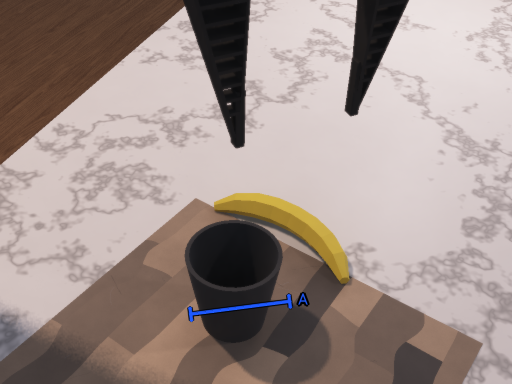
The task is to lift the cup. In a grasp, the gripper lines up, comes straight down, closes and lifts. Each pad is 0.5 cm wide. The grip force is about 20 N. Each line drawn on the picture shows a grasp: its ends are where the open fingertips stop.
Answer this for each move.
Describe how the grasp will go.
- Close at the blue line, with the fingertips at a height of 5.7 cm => It slips out as the fingers close.
